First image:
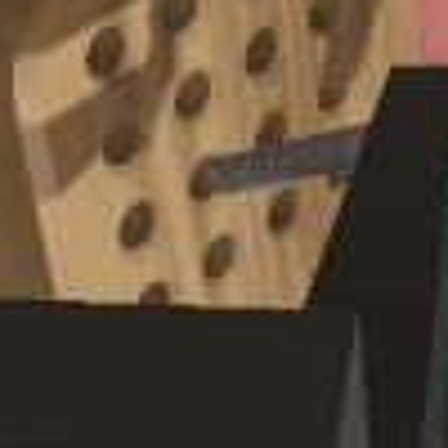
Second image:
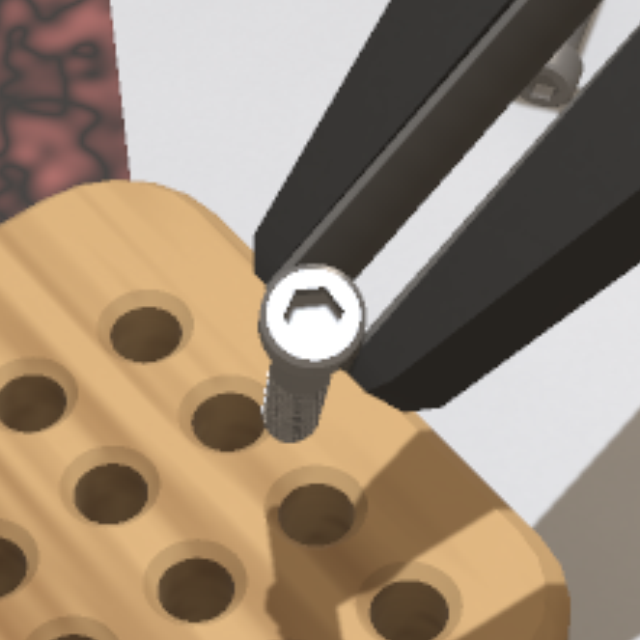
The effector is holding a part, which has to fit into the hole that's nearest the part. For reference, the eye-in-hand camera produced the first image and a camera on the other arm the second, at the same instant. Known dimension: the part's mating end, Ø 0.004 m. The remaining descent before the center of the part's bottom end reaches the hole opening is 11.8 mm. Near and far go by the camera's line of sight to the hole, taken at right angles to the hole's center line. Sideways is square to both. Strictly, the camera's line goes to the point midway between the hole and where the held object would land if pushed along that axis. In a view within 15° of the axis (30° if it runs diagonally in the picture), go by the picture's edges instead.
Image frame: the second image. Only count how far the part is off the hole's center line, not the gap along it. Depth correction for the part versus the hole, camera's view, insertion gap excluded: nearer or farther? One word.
farther

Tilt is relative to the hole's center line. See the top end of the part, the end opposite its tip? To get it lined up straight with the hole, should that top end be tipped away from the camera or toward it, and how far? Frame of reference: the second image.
Away from the camera, 27 degrees.

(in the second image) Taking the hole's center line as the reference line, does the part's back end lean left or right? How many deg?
right, 3°

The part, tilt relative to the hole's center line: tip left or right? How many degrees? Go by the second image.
left, 3°
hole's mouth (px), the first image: x=128, y=144
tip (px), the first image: x=222, y=175
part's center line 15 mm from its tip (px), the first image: x=339, y=149
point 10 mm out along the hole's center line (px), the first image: x=198, y=175
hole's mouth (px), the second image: x=315, y=506
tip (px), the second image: x=290, y=415
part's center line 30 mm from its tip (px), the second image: x=311, y=323
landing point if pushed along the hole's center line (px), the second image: x=297, y=516
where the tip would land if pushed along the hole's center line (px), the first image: x=138, y=138
